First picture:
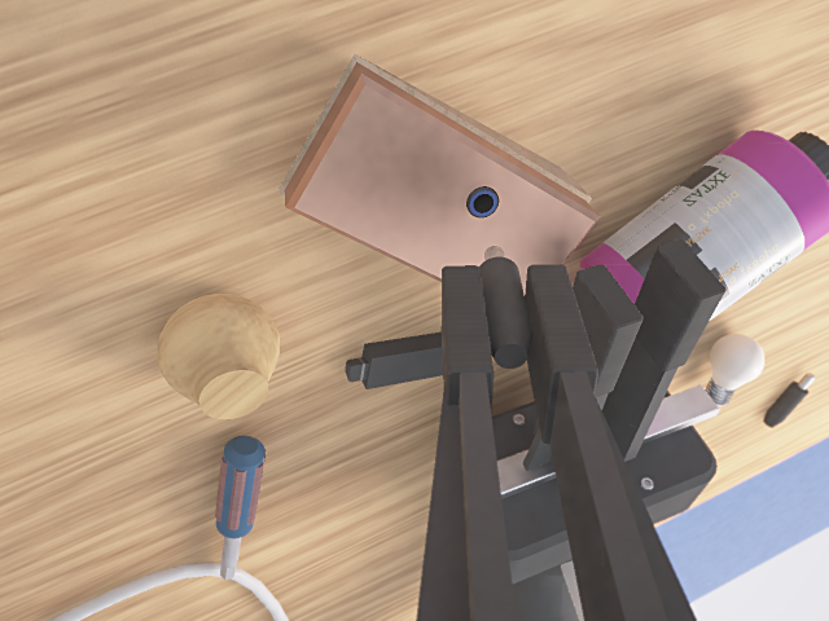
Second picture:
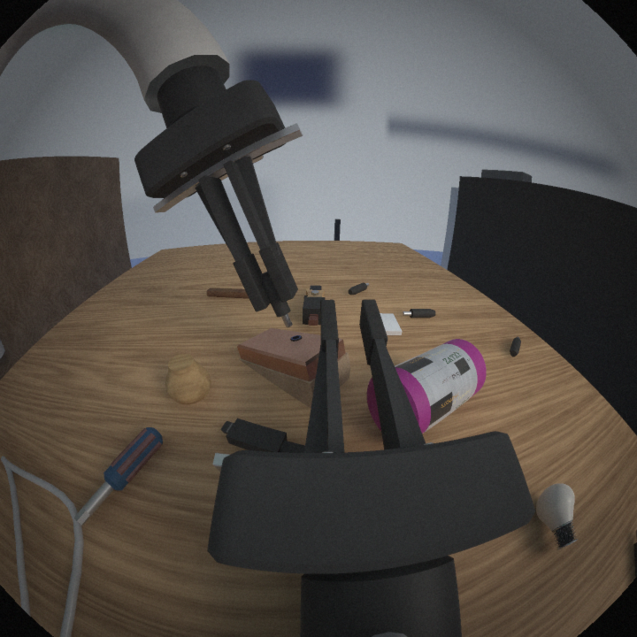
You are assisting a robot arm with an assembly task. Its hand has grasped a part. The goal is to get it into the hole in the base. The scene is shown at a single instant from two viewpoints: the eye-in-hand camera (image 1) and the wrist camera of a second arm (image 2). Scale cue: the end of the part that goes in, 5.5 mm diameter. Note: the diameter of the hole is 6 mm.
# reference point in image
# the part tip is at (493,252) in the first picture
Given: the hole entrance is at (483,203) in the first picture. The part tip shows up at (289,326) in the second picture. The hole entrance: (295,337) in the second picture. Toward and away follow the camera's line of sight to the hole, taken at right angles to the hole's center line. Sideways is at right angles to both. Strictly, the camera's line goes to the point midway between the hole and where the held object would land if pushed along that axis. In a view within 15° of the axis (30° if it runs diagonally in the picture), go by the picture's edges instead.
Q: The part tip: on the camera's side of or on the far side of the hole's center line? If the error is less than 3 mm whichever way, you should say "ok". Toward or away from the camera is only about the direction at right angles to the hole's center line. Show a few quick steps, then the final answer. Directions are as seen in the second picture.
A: The second picture: tip at (289,326), hole at (295,337)
The first picture: tip at (493,252), hole at (483,203)
Let g be the gap along the axis, d the offset away from the second picture's camera, and s the offset to the right in the second picture
s ≈ -2.6 mm
In the second picture it looks 9.3 mm out along the axis: 0.93 g + 0.36 d = 9.3
In the first picture it looks 12.9 mm out along the axis: 0.49 g - 0.85 d + 0.22 s = 12.9
Solving: g = 13.2 mm, d = -8.2 mm
Answer: Camera's side

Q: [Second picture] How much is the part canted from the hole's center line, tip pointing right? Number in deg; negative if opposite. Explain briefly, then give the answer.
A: Tip at (289,326)
30 mm back along its center line: (273,290)
If it were straight, that would be at (280,287)
The difference has a component of 7.9 px left
At about 1.39 px/mm, that's 7.9 / 1.39 = 5.7 mm
Its rear end leans asin(5.7 / 30) = 11° that way, so its tip points right
Answer: +11
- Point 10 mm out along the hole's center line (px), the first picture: (492,218)
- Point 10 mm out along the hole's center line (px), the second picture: (293,325)
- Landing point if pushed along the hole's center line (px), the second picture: (293,342)
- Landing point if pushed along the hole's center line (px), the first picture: (481,231)

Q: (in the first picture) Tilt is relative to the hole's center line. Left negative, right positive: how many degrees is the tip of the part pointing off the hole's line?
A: 11°
